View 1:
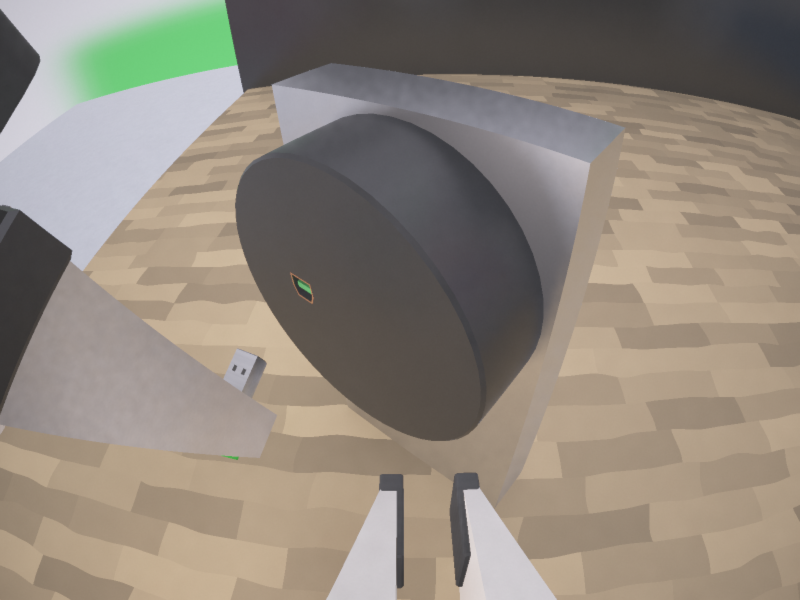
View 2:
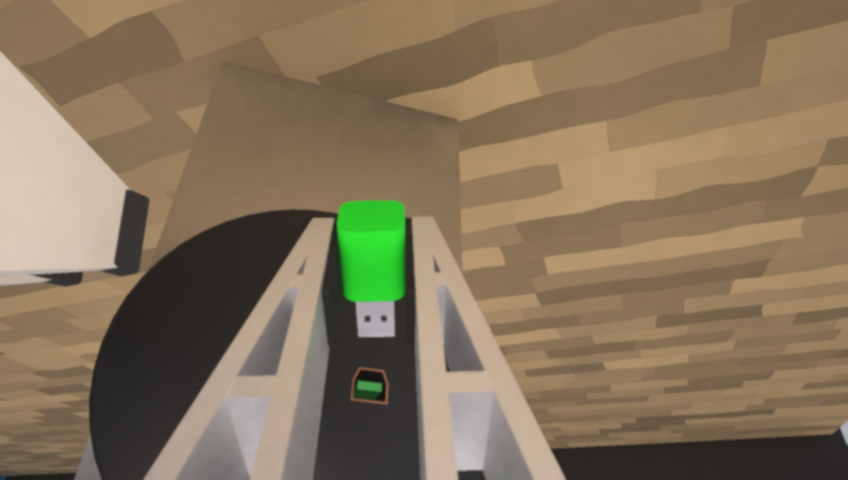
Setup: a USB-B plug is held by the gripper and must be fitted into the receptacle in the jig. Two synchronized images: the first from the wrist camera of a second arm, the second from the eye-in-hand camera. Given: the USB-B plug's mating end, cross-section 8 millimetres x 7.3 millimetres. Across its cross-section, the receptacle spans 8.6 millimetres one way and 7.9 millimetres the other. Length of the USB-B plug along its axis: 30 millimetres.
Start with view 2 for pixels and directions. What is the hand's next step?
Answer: Tilt the USB-B plug's back end 15° right and 22° down in the image, pivoting on its tip. Move the USB-B plug 4.3 mm right and 5.5 mm down in the image. Then push it straight in.
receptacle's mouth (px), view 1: [302, 289]
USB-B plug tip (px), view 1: [253, 356]
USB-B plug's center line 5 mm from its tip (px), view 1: [246, 371]
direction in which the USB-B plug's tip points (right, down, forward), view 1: [0.35, -0.87, 0.34]
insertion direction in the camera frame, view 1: [0.65, -0.56, 0.52]
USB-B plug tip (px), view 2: [377, 326]
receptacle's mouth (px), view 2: [370, 385]
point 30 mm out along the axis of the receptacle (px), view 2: [400, 342]
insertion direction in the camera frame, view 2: [-0.29, 0.52, 0.80]
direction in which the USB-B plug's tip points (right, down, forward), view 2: [0.00, 0.82, 0.57]
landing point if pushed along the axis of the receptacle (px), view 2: [355, 363]
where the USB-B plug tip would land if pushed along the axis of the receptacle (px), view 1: [315, 307]
